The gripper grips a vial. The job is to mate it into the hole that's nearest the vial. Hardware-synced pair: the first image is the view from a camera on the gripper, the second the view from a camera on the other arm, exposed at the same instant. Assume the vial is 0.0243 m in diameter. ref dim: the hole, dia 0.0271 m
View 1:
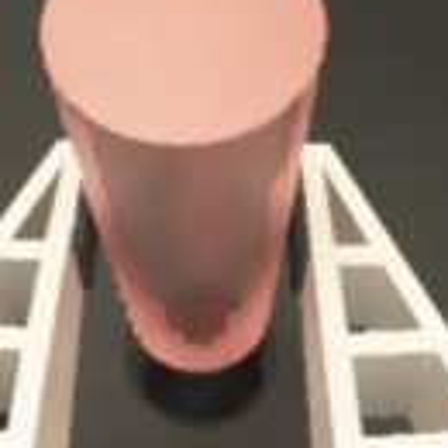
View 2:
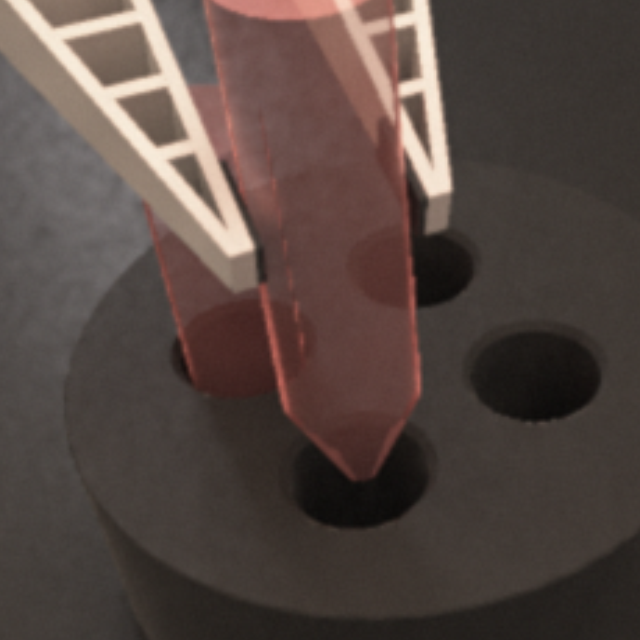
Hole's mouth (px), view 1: (200, 354)
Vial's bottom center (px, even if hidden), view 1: (201, 335)
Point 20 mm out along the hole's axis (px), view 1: (198, 330)
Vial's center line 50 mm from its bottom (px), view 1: (194, 240)
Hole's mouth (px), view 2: (358, 468)
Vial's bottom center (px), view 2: (361, 468)
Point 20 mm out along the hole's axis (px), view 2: (347, 394)
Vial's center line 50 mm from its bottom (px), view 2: (334, 264)
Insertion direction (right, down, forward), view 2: [0.01, 0.68, 0.73]
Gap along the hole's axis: 3.2 mm
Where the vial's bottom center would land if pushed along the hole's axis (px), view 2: (363, 479)
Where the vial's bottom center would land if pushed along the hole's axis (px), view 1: (201, 339)
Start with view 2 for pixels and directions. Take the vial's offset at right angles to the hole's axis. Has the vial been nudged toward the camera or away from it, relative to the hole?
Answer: Toward it
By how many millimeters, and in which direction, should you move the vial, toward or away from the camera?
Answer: 3.0 mm away from the camera
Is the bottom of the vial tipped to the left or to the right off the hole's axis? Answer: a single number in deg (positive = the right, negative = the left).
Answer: -1
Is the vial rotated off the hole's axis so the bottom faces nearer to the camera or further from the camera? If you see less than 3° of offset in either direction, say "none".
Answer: none
